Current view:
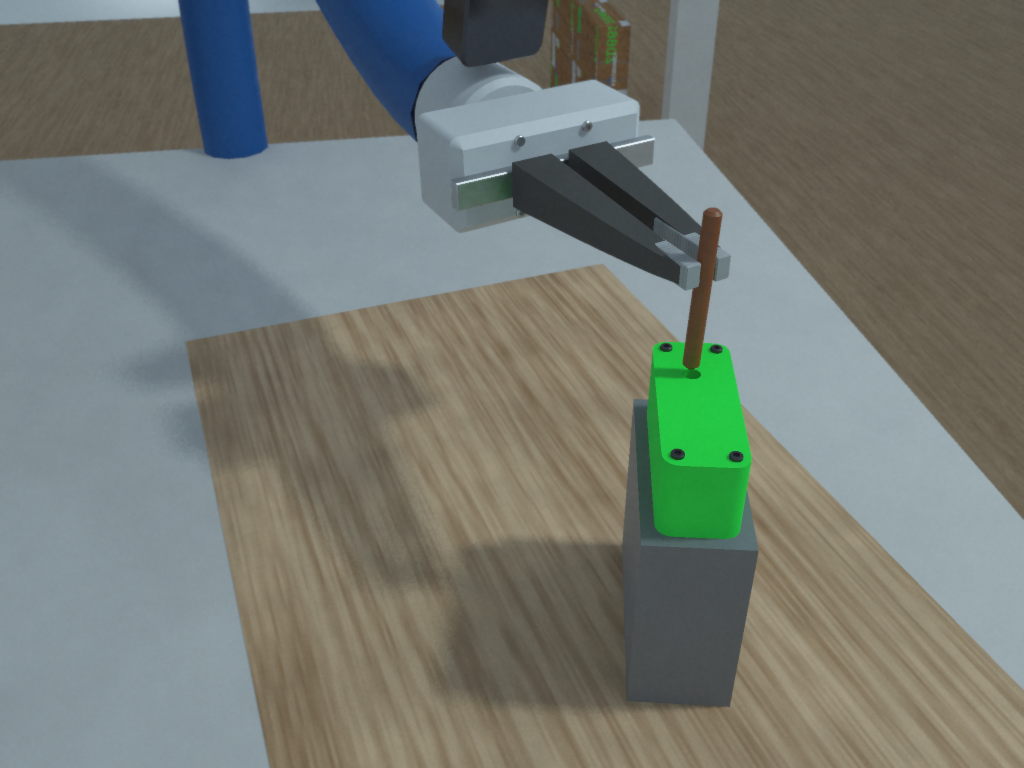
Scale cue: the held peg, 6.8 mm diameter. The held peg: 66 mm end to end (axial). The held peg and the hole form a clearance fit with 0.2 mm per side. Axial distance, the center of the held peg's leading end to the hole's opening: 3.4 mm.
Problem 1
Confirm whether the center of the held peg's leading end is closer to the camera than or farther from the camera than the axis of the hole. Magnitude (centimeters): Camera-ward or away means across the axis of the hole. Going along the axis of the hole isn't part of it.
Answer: farther, 0.01 cm
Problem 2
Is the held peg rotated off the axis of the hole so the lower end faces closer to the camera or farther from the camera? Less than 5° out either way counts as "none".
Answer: none
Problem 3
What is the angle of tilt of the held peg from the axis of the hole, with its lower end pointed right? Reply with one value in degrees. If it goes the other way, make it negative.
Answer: -1
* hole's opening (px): x=691, y=374
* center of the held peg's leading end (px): x=690, y=366
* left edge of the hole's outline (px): x=682, y=373
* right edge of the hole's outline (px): x=701, y=375
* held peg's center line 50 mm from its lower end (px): x=707, y=249
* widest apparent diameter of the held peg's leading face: 11 px
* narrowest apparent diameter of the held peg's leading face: 6 px
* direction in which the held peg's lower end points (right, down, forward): [-0.02, 0.83, 0.55]
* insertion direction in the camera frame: [0.01, 0.82, 0.57]
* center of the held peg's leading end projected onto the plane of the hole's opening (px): x=689, y=373
